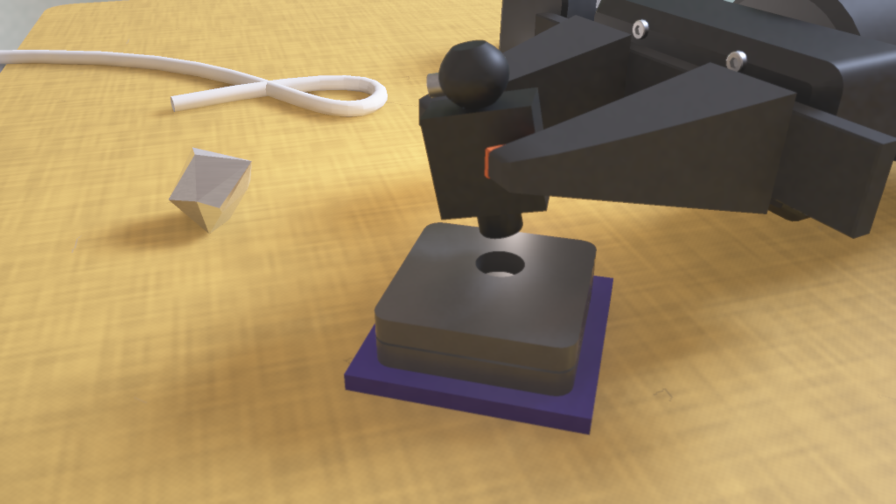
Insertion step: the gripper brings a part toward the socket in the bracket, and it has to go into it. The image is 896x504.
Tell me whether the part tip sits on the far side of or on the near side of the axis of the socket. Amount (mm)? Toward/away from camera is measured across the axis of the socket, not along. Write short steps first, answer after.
Leading end at (501, 229), socket at (500, 263)
Gap along the axis ≈ 6.8 mm
Pushed straight in, it lands at (500, 253)
Its miss has a component of 10.4 px to the far side
Scale that way ≈ 2.1 px/mm
Offset = 10.4 / 2.1 = 5.0 mm
=> Far side, 5.0 mm

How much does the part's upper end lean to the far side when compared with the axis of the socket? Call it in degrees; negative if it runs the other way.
+2

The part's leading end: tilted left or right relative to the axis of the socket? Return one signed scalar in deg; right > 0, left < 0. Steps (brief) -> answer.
Leading end at (501, 229)
30 mm back along its center line: (480, 111)
If it were straight, that would be at (506, 111)
The difference has a component of 25.6 px left
At about 4.46 px/mm, that's 25.6 / 4.46 = 5.7 mm
Its upper end leans asin(5.7 / 30) = 11° that way, so its leading end points right
=> +11

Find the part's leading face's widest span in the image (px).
42 px

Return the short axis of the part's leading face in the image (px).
18 px

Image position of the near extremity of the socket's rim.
(499, 276)

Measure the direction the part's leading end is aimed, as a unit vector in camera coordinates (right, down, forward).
[0.19, 0.87, 0.45]

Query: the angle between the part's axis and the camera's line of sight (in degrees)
64°

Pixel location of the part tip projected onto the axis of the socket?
(501, 239)
